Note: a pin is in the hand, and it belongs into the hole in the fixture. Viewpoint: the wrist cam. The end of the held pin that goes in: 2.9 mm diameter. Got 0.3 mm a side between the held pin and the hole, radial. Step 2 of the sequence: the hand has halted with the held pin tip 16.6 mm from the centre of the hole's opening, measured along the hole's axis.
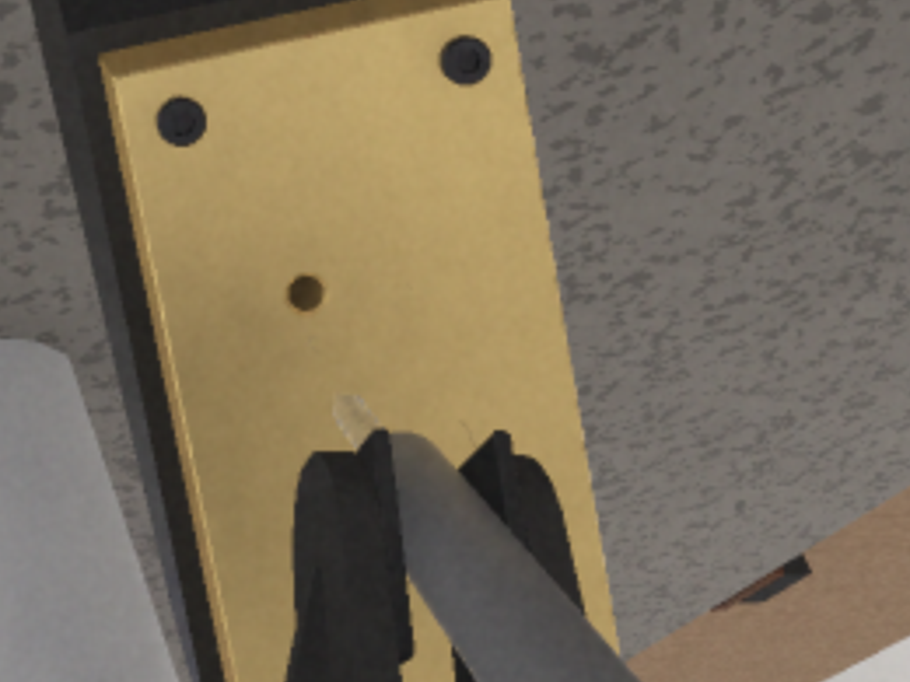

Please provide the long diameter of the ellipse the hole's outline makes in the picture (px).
36 px
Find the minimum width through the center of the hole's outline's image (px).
35 px
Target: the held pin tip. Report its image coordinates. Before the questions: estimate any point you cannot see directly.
[337, 395]
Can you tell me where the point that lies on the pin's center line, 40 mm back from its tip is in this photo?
[489, 596]
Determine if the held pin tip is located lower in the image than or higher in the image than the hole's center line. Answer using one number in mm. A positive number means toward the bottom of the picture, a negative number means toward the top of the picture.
4.1
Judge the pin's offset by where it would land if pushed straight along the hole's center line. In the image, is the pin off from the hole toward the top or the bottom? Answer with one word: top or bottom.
bottom
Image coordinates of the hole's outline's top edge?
[307, 276]
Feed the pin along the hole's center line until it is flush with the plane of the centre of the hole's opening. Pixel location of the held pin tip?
[296, 336]
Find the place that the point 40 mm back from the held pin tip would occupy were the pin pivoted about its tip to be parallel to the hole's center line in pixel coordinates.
[489, 616]
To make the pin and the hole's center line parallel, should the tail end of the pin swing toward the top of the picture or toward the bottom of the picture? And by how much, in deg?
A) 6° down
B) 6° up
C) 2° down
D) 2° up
C
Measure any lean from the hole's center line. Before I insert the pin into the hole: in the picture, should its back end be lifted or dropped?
Dropped
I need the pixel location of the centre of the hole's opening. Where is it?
[307, 294]
